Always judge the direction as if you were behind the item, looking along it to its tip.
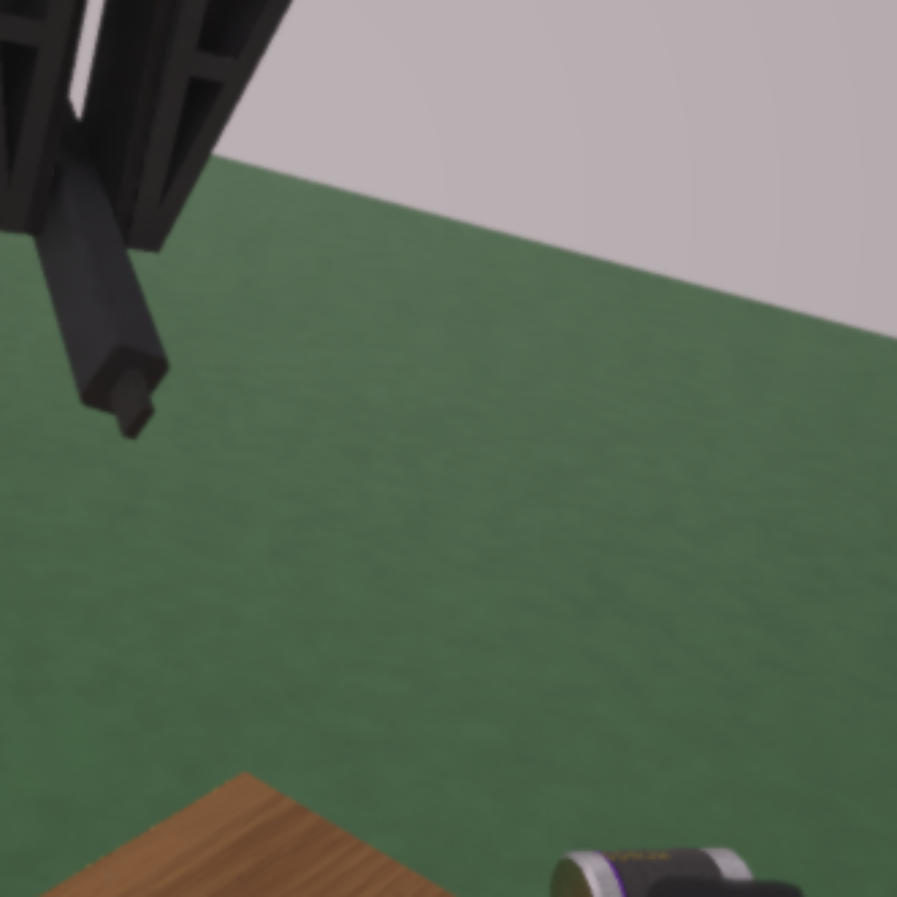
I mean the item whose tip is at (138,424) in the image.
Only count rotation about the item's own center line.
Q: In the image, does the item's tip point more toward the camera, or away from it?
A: toward
